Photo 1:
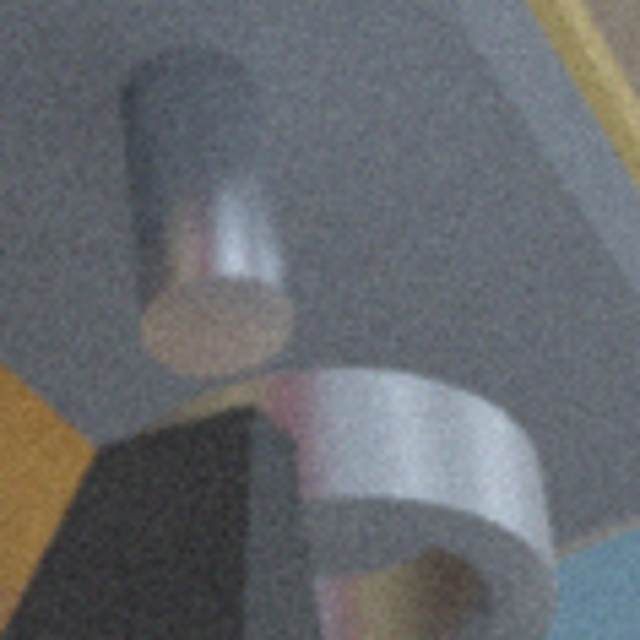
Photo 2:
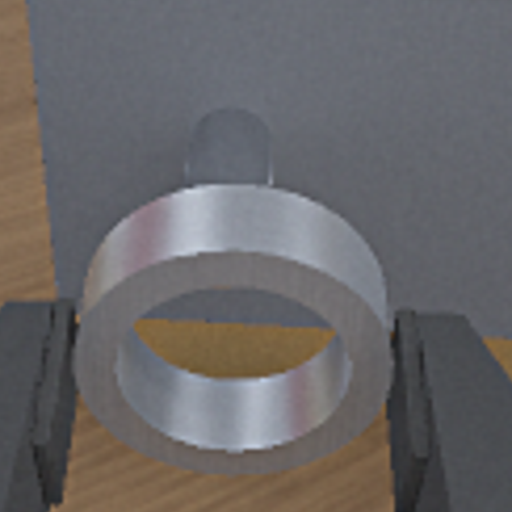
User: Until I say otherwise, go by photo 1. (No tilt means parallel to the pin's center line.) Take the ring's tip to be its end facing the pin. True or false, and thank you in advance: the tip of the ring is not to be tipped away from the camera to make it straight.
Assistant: False
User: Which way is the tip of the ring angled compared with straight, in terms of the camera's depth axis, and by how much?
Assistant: Toward the camera, 4°
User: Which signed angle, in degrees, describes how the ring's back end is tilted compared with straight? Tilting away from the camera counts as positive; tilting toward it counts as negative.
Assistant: +4°
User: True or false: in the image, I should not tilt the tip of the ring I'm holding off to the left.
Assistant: False
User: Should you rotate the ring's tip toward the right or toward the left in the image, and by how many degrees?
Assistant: Toward the left, 3°
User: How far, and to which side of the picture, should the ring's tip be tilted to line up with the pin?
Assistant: 3° to the left
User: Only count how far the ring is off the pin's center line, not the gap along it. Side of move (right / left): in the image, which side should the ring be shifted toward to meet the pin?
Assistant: Left
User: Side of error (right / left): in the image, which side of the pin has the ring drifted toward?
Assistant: Right
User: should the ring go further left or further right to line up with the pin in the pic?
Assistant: further left
